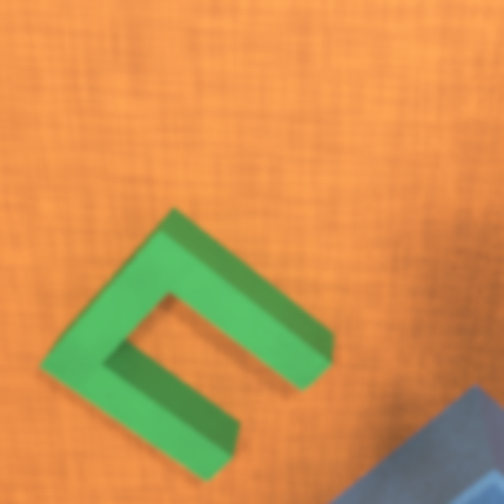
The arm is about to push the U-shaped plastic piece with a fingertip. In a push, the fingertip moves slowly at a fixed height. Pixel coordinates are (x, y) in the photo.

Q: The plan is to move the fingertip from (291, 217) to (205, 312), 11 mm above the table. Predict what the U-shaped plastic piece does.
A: It slides along with almost no turn.
